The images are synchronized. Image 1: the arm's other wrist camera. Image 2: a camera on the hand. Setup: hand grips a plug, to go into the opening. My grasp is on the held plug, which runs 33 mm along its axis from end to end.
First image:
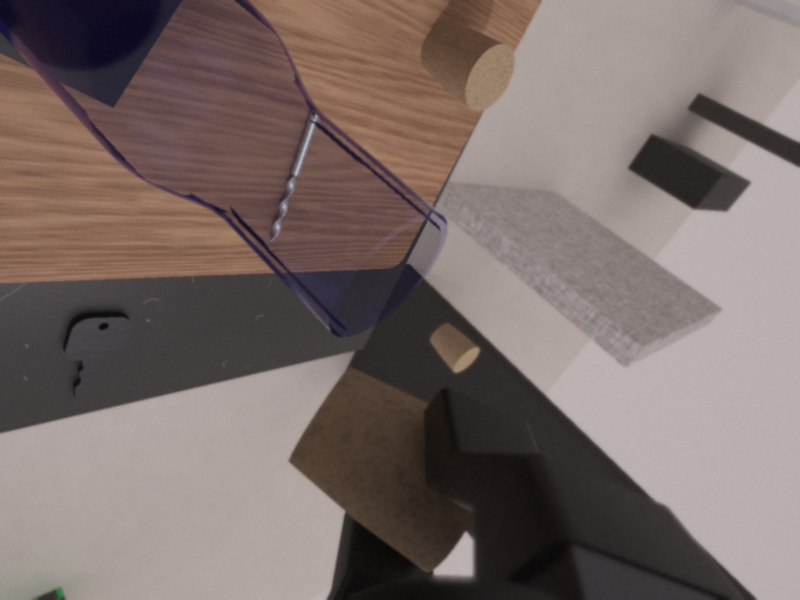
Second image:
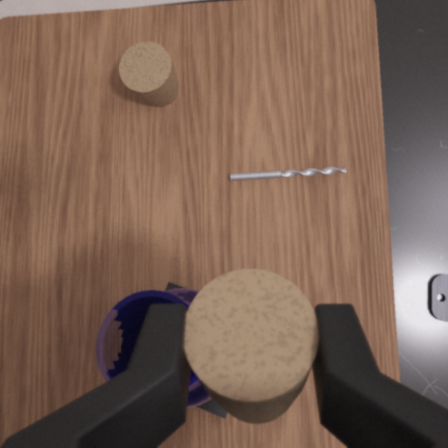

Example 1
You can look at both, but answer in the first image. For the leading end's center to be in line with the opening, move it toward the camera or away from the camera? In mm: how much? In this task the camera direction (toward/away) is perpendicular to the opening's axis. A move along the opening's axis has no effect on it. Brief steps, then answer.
Leading end at (320, 413), opening at (391, 278)
Gap along the axis ≈ 5.9 mm
Pushed straight in, it lands at (302, 392)
Its miss has a component of 21.5 px away from the camera
Scale that way ≈ 1.75 px/mm
Offset = 21.5 / 1.75 = 12.3 mm
Answer: 12.3 mm toward
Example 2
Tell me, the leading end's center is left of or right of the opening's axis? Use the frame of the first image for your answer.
left
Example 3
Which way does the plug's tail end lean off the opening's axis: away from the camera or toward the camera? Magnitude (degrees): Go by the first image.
14 deg away
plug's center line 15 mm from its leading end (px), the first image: (383, 454)
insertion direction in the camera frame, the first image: [-0.68, -0.66, 0.32]
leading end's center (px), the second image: (255, 377)
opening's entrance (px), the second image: (149, 344)
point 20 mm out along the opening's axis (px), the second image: (132, 343)
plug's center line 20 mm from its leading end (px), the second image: (252, 351)
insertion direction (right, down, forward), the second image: [0.06, 0.33, 0.94]
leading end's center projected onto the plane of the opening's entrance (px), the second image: (255, 376)
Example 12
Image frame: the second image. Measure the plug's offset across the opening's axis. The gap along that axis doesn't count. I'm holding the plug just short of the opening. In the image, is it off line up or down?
down
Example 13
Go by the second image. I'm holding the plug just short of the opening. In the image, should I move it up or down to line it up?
up
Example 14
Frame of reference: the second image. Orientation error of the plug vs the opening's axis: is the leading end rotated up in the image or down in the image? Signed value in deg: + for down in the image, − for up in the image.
19
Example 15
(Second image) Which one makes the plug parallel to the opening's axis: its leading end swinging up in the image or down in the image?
up
